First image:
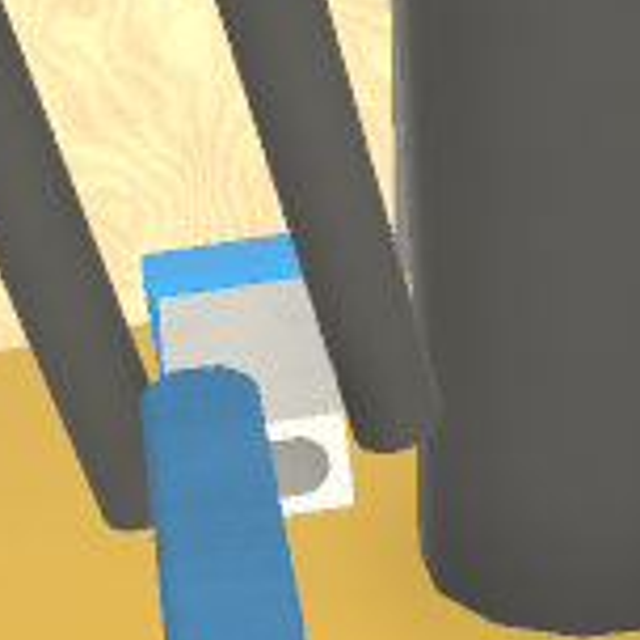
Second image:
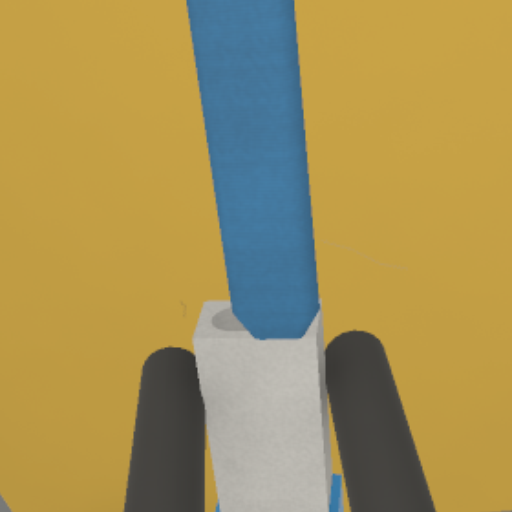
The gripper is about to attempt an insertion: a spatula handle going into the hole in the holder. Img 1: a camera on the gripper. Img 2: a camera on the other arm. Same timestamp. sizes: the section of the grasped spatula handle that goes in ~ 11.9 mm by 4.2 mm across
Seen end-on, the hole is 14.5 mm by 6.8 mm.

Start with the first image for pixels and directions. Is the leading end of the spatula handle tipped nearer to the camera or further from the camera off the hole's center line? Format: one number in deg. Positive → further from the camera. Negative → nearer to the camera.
0
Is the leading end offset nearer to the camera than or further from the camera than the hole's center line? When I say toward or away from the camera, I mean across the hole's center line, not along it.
nearer
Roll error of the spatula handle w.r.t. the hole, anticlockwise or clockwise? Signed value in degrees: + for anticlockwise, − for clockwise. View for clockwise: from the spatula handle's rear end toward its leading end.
-2
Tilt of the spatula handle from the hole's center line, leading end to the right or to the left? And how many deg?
left, 1°
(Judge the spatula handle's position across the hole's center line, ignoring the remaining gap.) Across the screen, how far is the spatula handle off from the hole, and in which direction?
5.6 mm to the left
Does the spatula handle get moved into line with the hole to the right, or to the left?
right
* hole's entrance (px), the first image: (263, 472)
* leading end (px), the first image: (197, 379)
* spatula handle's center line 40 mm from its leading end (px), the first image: (226, 579)
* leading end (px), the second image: (278, 334)
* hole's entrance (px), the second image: (258, 318)
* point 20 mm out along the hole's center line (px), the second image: (244, 196)
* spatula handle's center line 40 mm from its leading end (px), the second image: (243, 30)
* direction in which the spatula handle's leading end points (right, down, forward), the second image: [0.10, 0.78, 0.61]
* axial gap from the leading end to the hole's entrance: 0.62 cm
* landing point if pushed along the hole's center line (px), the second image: (282, 372)
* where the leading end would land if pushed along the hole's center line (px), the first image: (194, 353)
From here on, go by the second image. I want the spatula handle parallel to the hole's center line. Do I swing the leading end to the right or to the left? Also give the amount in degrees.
left, 1°
